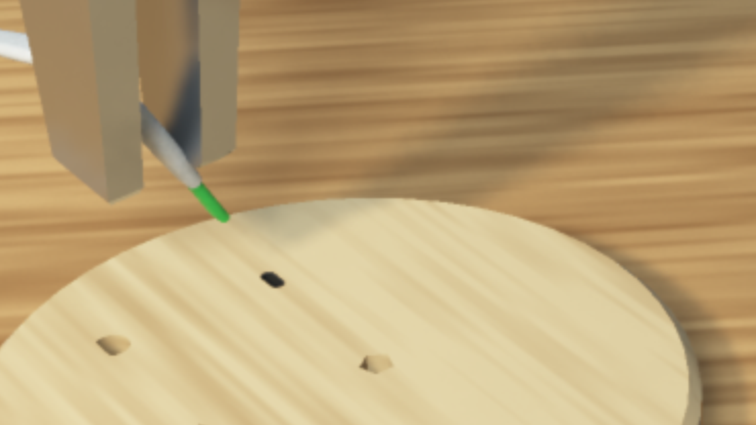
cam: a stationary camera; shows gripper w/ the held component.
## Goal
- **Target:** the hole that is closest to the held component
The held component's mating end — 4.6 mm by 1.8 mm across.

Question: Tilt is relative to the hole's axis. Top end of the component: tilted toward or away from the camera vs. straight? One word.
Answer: toward

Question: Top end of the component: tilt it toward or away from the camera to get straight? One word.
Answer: away

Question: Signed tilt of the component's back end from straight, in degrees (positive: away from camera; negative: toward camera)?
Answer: -17°

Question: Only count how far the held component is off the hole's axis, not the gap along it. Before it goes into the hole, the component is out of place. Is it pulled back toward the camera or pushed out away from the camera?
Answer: Pushed out

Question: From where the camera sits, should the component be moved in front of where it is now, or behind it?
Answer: in front

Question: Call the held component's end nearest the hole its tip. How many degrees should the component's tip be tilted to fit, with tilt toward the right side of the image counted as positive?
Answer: -23°

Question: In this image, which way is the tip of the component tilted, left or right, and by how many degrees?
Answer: Right, 23 degrees

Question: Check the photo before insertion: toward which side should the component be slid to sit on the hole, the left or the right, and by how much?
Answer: The right, 6.9 mm

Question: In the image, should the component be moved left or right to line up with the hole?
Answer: Right

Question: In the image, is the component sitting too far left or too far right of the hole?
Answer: Left
